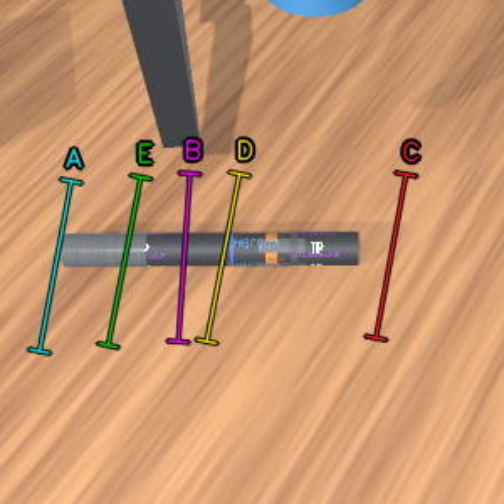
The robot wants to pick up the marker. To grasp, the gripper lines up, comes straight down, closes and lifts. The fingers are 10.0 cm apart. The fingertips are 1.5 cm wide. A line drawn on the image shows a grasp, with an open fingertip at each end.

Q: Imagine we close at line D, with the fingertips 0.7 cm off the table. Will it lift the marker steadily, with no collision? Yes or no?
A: Yes
